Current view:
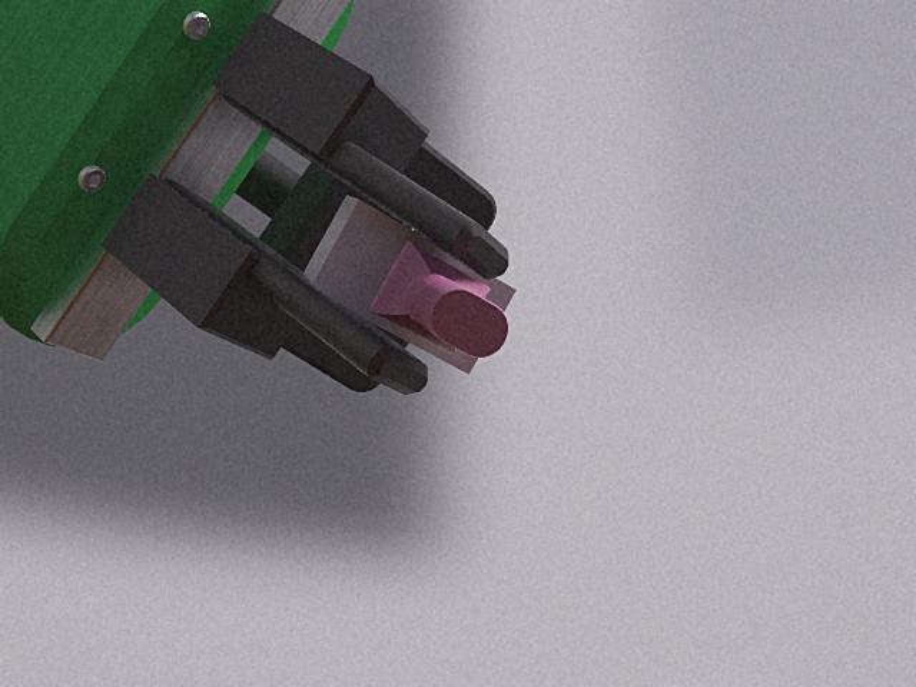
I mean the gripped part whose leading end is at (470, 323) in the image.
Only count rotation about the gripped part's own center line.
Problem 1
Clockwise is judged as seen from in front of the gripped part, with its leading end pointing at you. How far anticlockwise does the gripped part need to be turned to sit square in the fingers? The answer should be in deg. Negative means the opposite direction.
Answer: -6

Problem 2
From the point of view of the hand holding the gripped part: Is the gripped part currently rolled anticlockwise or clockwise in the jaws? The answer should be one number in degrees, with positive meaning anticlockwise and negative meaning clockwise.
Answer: -6

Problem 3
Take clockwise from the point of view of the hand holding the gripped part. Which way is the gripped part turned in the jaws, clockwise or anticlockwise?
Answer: clockwise
